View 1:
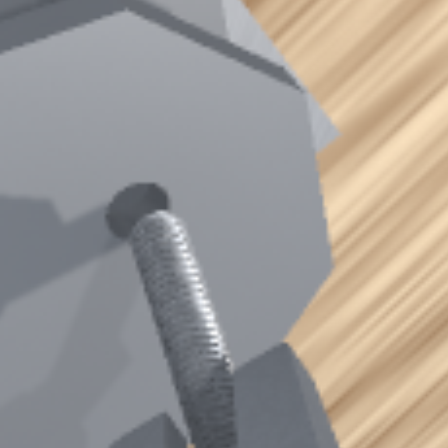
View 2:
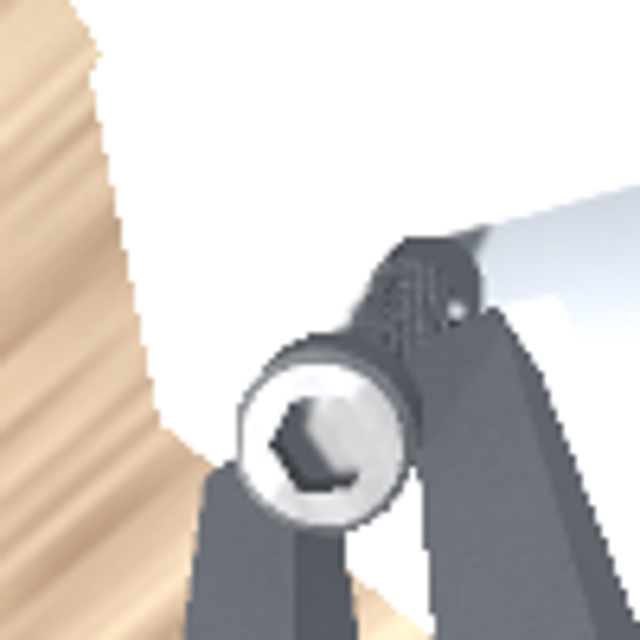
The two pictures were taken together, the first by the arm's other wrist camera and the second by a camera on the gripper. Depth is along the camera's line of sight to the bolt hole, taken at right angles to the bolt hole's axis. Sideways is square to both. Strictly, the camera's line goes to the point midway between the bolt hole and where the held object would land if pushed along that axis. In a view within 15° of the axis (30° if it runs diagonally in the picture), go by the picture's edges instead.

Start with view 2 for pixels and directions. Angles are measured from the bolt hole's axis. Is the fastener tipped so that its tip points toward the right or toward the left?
Its tip points toward the left.
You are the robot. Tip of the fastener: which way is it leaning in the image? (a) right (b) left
b
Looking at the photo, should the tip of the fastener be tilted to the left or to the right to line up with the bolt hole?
To the right.
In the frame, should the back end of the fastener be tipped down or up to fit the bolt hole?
down
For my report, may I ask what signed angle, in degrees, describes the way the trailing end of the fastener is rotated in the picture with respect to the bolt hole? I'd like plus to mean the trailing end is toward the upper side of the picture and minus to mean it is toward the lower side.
+5.3°
